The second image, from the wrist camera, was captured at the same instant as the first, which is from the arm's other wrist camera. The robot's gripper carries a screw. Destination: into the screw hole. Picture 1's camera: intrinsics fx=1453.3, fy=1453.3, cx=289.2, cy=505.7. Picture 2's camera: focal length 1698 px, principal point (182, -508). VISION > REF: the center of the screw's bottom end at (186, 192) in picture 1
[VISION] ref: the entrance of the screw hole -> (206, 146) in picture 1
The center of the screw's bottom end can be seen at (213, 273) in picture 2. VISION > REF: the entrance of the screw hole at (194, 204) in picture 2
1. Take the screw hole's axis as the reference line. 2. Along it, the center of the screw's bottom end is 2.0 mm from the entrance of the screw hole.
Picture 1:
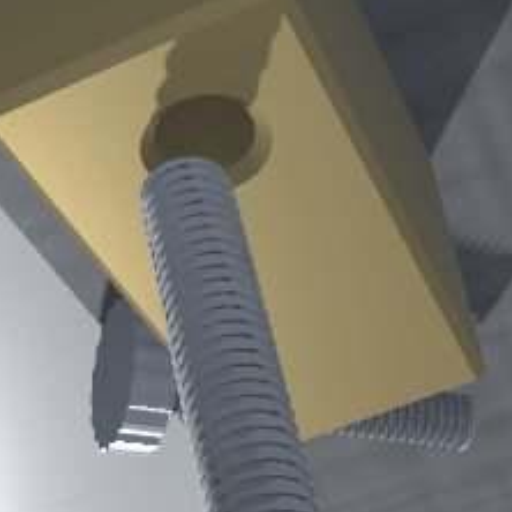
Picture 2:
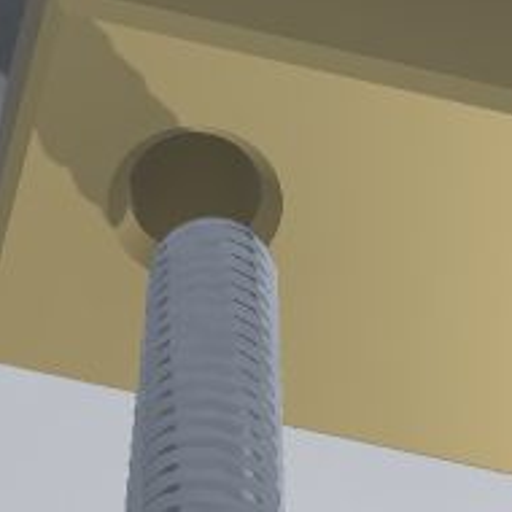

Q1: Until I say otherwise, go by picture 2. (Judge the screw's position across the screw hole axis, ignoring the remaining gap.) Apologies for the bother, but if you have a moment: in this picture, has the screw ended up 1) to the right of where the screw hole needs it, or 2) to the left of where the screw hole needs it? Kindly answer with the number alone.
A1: 1

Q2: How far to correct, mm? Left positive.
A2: 1.0 mm

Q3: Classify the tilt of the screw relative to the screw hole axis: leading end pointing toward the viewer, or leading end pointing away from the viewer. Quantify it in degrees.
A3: 5.8° away

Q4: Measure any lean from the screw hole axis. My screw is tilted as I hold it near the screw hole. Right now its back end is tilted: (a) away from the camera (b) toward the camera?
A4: b

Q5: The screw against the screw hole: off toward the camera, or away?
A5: away

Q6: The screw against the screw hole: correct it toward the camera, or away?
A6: toward the camera

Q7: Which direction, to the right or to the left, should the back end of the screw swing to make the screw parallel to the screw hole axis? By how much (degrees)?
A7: 2.0° right

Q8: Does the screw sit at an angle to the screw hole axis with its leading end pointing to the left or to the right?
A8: right
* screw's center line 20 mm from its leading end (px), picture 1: (226, 366)
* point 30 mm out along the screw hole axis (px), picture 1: (251, 444)
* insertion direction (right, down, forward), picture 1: [-0.14, -0.84, 0.53]
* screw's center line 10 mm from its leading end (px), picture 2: (209, 377)
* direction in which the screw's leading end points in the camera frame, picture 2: [0.04, -0.11, 0.99]
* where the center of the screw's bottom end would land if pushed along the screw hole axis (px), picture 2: (212, 252)
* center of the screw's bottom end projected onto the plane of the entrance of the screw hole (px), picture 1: (183, 174)

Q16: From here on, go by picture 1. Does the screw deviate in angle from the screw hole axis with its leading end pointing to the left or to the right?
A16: left

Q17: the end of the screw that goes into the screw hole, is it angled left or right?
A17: left

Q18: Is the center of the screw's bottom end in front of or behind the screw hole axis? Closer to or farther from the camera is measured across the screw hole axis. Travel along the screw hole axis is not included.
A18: behind

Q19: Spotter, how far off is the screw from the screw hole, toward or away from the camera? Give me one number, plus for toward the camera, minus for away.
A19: -2.8 mm
